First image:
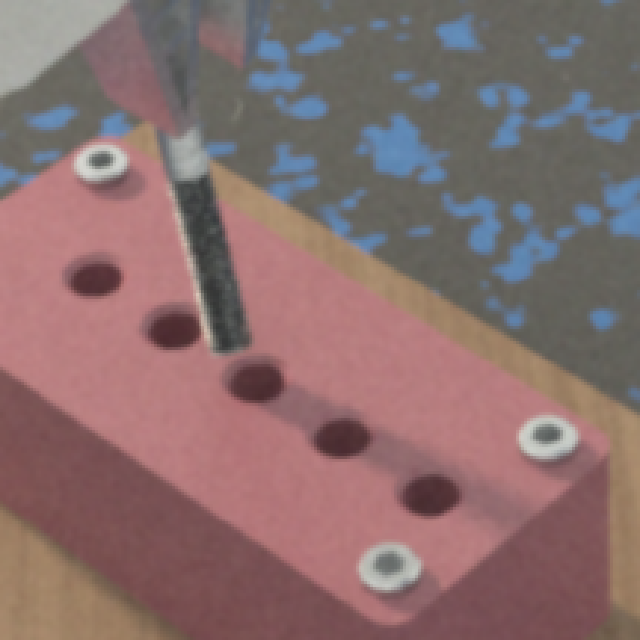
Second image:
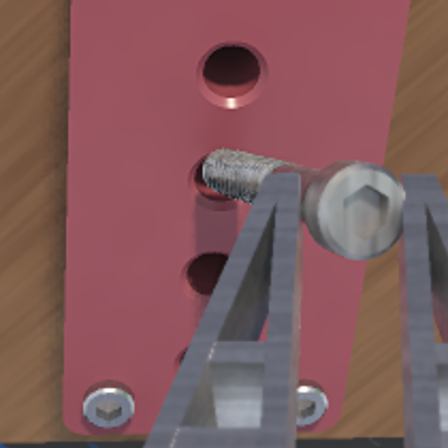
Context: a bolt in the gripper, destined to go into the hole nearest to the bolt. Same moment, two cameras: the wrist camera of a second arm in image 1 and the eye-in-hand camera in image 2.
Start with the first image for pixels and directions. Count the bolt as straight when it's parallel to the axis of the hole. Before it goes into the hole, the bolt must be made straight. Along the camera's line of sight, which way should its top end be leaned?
Toward the camera

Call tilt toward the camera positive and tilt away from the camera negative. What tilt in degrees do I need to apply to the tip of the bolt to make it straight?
-26°

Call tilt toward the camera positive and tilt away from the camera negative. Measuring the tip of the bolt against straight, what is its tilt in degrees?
+26°

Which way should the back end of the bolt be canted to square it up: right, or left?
It should be canted right.

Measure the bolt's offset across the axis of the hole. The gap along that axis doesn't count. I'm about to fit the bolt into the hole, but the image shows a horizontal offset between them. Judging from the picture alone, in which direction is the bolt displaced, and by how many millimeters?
Left, 2.1 mm.

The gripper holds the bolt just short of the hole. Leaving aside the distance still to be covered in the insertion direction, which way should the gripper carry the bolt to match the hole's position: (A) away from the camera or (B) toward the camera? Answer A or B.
B

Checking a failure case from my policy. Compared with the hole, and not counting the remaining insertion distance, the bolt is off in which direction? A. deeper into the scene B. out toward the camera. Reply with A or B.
A

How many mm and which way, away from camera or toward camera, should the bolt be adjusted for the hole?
2.1 mm toward the camera.
